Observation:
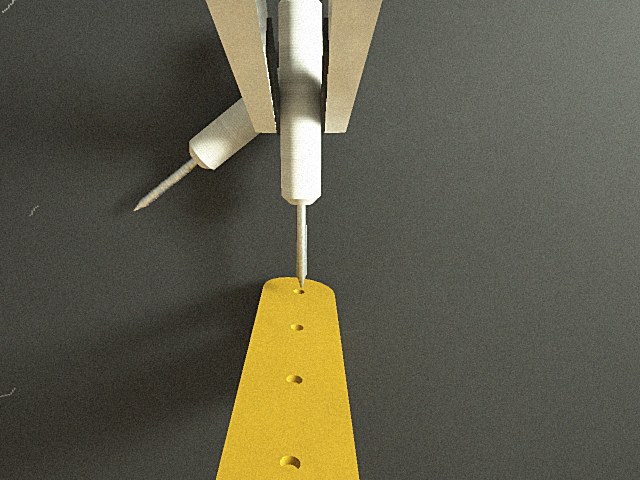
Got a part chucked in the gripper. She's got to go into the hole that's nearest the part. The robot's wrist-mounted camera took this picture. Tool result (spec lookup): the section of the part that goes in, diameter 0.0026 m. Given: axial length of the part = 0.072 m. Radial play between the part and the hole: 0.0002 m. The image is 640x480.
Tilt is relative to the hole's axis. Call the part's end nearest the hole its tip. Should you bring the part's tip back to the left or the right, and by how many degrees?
The left, 8°
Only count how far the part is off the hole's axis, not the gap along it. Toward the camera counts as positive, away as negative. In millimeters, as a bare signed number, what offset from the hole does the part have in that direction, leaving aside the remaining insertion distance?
4.1
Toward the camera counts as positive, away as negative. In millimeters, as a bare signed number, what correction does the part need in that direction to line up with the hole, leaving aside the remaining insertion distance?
-4.1
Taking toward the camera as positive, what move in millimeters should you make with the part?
-4.1 mm
